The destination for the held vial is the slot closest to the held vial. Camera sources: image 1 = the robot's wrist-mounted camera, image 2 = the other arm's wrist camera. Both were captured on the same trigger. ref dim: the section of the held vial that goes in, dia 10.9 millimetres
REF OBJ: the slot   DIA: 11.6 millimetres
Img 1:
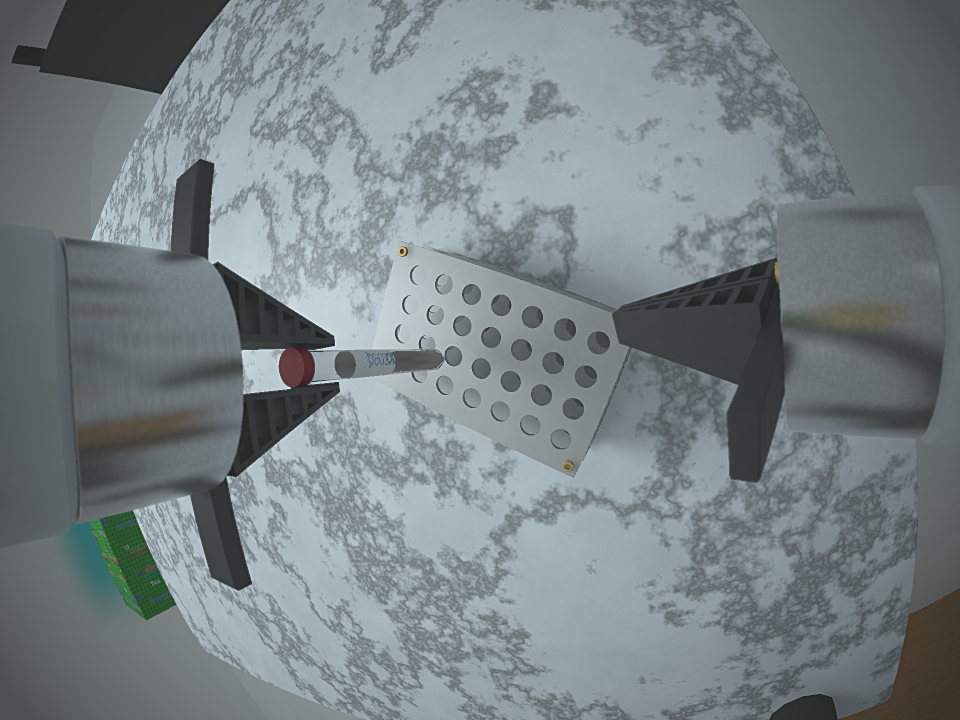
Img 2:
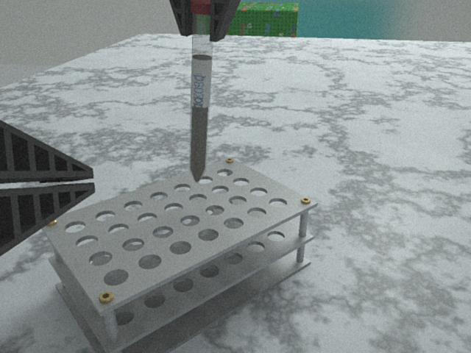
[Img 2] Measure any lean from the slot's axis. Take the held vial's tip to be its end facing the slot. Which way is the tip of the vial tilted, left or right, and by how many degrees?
Left, 4 degrees
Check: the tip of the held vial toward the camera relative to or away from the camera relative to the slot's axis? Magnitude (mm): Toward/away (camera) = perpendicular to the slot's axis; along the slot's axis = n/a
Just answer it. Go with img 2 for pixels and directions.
0.3 mm toward
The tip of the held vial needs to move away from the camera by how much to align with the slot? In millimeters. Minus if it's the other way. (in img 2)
0.3
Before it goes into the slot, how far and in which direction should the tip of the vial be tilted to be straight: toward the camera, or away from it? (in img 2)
5° toward the camera
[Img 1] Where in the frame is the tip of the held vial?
[442, 359]
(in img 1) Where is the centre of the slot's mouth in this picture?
[453, 356]
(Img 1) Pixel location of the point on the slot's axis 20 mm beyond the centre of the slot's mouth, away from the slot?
[434, 361]
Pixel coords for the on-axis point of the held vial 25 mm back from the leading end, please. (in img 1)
[418, 360]
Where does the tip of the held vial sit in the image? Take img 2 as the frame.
[197, 182]
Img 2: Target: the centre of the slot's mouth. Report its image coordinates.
[197, 198]
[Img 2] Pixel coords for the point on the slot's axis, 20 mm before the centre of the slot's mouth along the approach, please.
[196, 170]
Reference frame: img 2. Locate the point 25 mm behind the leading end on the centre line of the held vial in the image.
[198, 147]
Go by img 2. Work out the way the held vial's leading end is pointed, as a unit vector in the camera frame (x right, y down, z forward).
[-0.09, 0.84, 0.53]
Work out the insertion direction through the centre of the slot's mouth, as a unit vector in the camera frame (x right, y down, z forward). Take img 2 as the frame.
[0.00, 0.89, 0.46]
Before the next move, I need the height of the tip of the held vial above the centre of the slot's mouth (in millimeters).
12.1
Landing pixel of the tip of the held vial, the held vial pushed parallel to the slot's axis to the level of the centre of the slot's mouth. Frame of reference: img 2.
[197, 198]
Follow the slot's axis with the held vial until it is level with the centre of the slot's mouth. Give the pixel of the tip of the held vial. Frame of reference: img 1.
[453, 356]
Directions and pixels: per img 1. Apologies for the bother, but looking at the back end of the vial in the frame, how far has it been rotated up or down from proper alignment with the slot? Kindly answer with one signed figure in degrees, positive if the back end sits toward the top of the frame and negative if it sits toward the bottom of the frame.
+6°
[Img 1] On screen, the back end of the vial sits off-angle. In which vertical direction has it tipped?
Up
